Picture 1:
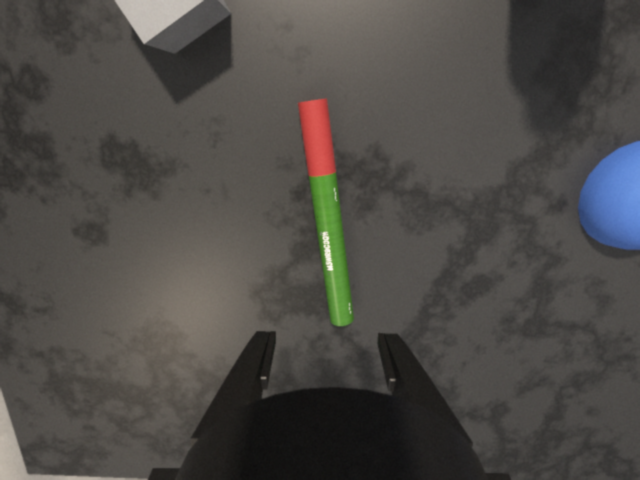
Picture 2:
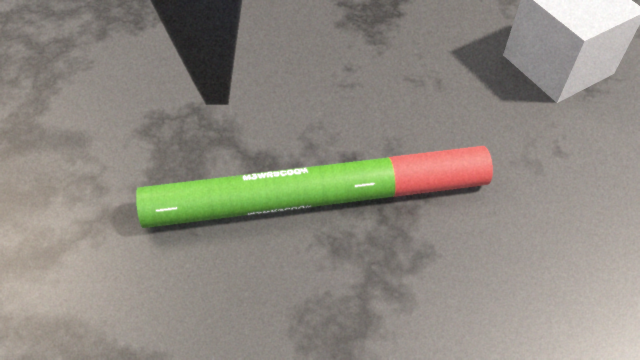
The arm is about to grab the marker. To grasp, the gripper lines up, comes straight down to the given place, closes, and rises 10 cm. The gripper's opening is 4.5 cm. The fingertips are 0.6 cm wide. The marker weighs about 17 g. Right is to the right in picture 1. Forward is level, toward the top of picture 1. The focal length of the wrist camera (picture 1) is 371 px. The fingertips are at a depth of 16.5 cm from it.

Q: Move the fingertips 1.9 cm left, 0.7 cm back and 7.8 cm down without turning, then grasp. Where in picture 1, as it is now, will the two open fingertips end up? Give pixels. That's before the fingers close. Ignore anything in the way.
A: (260, 273) and (329, 274)

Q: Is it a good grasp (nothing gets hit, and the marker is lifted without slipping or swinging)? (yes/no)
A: no
